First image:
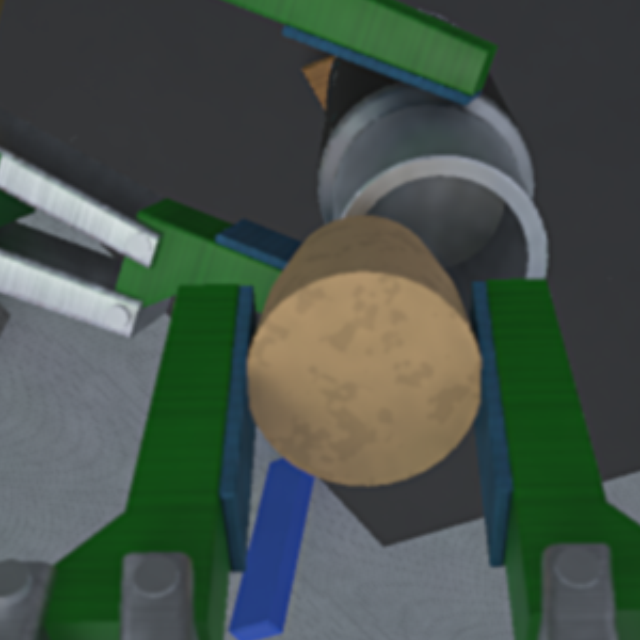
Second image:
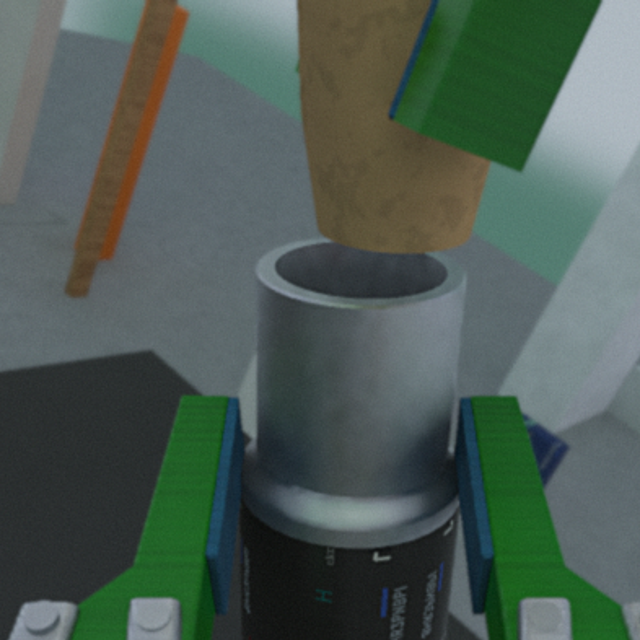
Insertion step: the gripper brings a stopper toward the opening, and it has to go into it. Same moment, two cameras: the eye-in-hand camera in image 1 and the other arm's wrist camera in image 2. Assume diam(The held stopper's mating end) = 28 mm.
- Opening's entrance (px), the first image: [439, 261]
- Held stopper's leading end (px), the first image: [363, 286]
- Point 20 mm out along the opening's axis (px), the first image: [449, 310]
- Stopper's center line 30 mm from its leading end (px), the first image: [364, 374]
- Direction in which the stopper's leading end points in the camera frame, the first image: [-0.02, -0.35, 0.94]
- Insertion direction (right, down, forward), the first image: [-0.02, -0.35, 0.94]
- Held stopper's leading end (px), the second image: [393, 228]
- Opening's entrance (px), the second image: [361, 267]
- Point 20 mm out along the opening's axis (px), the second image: [367, 143]
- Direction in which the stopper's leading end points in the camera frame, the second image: [-0.04, 0.89, 0.45]
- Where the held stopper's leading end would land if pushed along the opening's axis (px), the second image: [389, 293]
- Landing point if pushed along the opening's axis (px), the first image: [362, 262]

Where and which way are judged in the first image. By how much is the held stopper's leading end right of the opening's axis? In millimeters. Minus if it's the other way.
-12.1

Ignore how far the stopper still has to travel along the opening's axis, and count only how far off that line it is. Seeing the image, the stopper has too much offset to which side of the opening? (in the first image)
The left

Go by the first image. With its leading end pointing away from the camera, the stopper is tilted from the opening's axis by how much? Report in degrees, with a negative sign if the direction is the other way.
0

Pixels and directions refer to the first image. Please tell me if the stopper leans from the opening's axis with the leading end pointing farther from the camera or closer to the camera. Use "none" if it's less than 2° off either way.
none
